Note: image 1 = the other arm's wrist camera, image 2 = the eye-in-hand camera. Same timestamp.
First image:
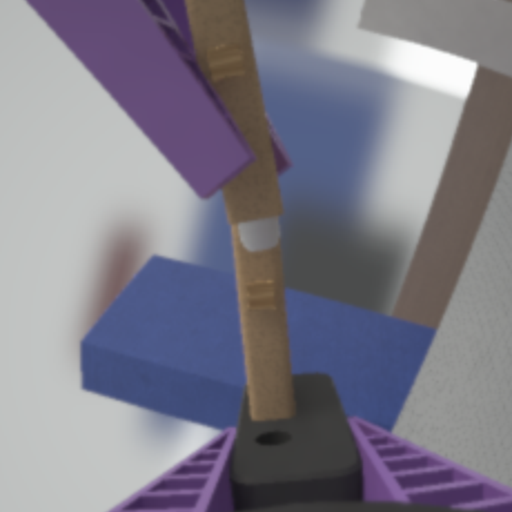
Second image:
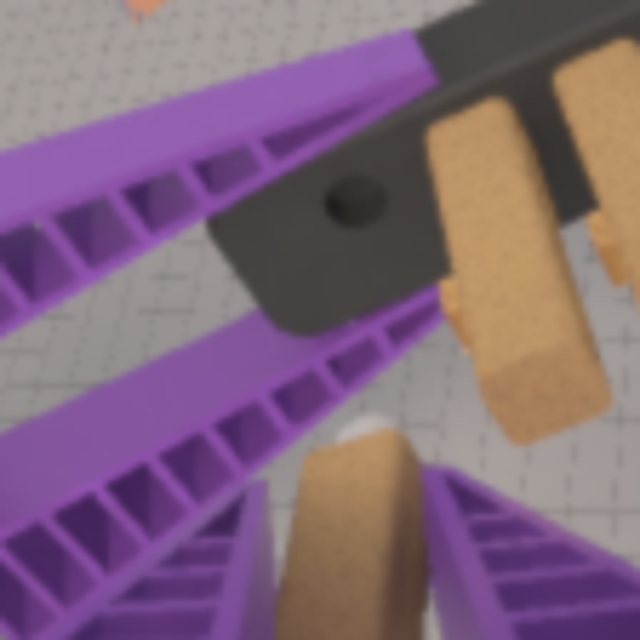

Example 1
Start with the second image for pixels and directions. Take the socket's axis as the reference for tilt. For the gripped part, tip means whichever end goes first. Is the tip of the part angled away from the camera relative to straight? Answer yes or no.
yes

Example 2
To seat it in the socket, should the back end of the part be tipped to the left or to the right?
right

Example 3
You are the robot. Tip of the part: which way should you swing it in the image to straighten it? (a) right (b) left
b

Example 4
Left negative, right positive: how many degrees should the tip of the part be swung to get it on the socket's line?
-9°

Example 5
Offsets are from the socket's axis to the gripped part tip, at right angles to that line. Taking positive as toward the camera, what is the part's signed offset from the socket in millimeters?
-2.7 mm

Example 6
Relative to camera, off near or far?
Far

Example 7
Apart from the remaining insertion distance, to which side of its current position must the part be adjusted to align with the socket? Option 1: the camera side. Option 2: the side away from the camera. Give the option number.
1
